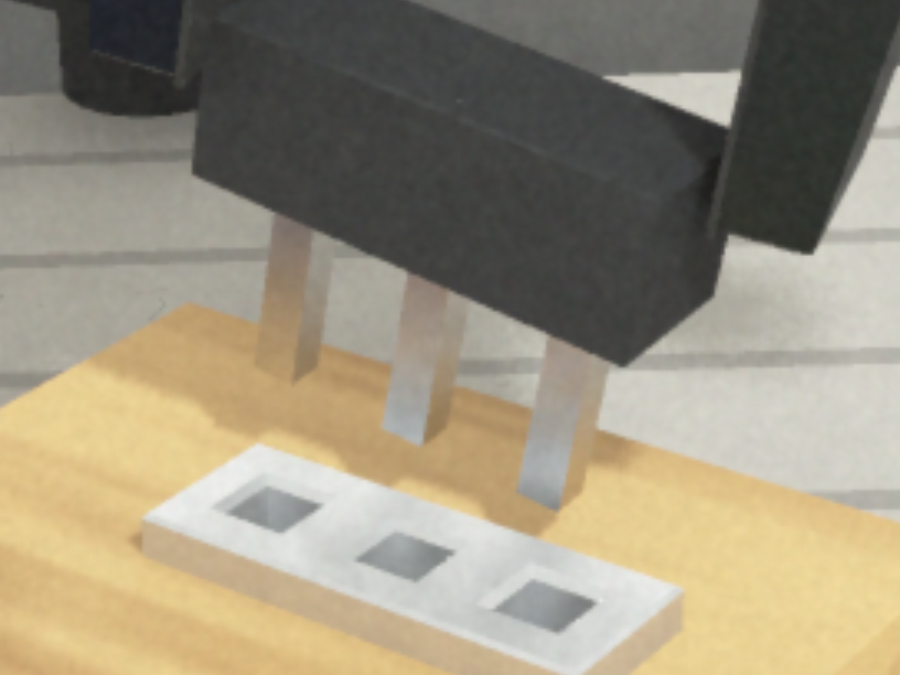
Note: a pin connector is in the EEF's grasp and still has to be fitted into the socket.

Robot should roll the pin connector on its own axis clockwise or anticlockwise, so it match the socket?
clockwise
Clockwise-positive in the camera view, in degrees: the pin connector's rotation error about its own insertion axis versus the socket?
-3°
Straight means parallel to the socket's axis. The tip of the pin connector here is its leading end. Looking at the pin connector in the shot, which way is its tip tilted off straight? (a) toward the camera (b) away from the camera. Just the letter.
b
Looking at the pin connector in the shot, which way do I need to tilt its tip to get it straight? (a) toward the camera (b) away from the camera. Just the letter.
a
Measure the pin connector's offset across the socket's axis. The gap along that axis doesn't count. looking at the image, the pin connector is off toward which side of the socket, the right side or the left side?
the right side
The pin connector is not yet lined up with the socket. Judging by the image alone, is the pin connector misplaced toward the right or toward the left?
Toward the right
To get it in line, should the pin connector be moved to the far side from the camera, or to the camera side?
To the camera side, 13 mm.
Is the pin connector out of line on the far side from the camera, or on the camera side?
On the far side from the camera, 13 mm.
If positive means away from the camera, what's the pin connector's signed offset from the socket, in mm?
+13 mm
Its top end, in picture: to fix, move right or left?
left
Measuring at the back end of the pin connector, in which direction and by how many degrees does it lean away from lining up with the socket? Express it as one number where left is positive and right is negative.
-8°
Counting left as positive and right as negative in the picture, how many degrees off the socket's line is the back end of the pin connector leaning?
-8°
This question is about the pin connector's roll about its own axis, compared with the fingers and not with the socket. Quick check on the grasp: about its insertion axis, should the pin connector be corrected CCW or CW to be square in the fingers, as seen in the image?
CCW
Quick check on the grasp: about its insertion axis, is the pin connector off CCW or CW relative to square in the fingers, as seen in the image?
CW
